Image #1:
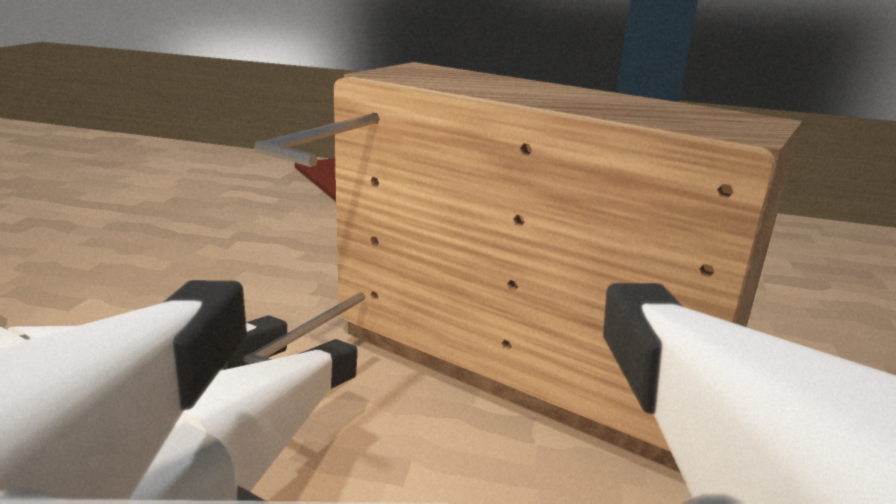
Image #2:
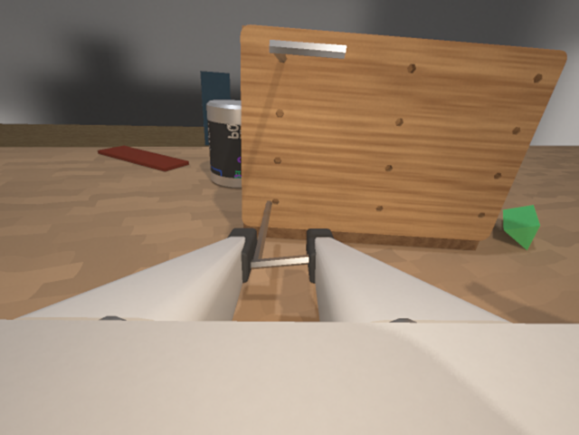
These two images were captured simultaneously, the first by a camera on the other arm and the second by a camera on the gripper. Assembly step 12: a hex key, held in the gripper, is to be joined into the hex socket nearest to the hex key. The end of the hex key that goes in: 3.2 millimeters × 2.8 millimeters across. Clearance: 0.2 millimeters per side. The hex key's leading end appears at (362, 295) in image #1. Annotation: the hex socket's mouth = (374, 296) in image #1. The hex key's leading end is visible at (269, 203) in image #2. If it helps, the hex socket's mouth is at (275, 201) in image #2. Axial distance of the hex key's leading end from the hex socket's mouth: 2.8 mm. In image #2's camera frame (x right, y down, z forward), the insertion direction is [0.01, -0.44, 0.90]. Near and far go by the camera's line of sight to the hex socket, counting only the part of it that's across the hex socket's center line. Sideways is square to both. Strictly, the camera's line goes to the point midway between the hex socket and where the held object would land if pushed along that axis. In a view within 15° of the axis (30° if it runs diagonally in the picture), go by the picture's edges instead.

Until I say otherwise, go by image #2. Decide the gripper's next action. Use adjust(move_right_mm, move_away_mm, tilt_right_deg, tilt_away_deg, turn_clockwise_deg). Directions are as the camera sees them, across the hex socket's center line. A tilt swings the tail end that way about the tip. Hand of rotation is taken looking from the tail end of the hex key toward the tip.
adjust(3.0, 0.0, 0, 0, 11)
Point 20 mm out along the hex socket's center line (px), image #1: (335, 319)
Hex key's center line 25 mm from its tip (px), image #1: (310, 325)
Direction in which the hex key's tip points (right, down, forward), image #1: [0.55, -0.32, 0.77]
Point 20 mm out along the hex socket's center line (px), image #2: (272, 220)
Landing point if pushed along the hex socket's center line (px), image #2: (269, 200)
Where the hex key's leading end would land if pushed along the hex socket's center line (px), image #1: (367, 292)
